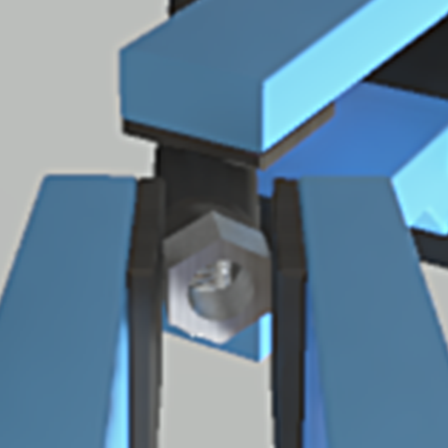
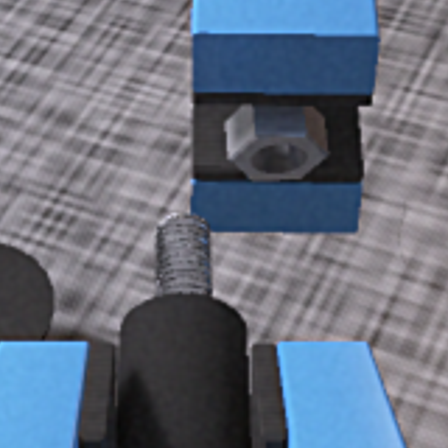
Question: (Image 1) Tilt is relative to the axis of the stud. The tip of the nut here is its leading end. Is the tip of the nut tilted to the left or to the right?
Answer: The tip is tilted to the left.

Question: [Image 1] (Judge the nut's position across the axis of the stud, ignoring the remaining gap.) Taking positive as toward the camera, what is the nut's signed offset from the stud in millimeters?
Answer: +10 mm

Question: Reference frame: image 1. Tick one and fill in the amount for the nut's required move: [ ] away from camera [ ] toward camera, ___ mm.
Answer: Away from camera, 10 mm

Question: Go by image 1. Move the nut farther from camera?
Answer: Yes

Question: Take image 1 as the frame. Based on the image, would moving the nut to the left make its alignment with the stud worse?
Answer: No

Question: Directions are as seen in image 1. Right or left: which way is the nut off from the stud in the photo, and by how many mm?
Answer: Right, 1 mm
